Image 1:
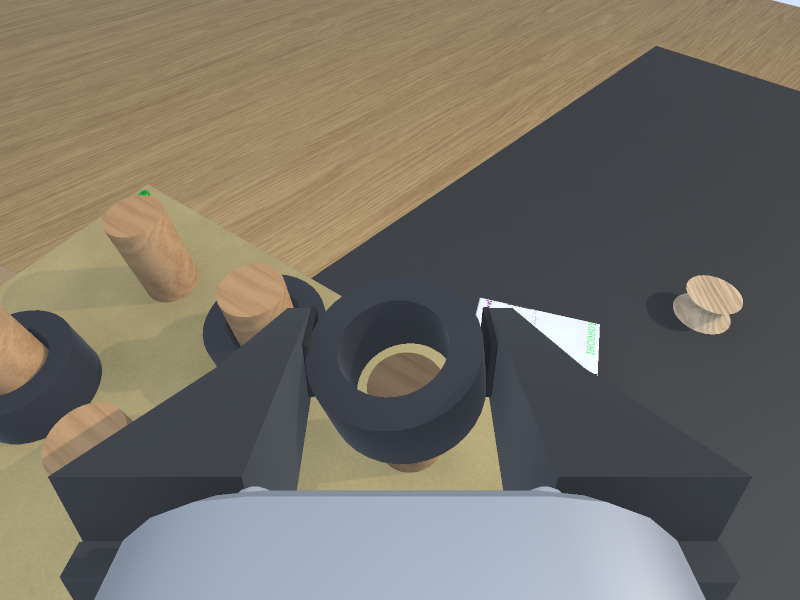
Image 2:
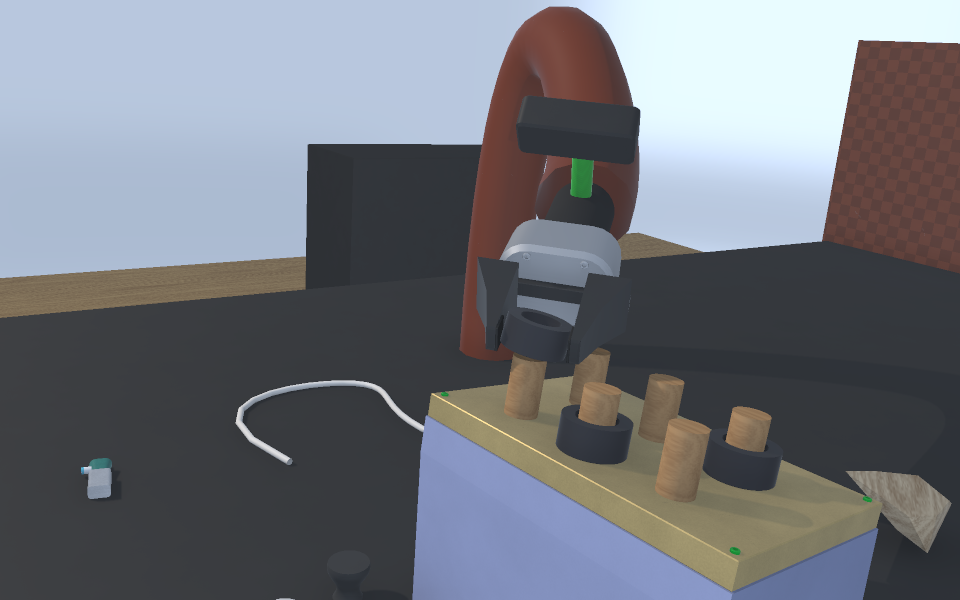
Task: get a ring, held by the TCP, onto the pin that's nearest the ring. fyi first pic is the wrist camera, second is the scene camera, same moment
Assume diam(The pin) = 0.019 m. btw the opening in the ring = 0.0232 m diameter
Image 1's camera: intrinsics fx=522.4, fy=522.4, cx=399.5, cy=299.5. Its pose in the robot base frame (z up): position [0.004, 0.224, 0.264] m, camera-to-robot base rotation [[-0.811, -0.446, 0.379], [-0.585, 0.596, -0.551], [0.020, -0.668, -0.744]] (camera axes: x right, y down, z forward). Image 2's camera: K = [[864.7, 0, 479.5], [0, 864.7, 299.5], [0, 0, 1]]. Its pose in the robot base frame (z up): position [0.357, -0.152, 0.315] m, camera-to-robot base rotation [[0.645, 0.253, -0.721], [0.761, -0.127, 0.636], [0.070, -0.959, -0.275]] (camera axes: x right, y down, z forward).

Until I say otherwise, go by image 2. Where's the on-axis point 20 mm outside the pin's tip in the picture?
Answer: (536, 321)
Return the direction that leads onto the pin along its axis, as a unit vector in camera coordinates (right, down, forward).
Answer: [-0.15, 0.97, 0.21]
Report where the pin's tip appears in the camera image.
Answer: (530, 356)
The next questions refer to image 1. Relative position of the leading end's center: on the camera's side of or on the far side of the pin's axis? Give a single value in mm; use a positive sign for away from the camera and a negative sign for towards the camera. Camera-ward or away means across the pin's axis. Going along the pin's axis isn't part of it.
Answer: -1.9
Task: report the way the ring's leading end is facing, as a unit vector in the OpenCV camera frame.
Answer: [0.16, 0.60, 0.79]
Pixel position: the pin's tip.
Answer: (406, 386)
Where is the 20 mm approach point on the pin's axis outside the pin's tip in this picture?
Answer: (403, 341)
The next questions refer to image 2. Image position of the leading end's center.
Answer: (532, 349)
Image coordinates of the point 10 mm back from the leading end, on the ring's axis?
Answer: (537, 332)
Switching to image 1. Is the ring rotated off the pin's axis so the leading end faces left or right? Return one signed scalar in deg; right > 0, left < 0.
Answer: +7
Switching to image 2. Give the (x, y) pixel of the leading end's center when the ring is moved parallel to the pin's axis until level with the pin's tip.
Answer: (530, 355)
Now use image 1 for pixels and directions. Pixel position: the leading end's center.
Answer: (405, 386)
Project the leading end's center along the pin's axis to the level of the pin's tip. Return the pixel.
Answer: (406, 393)
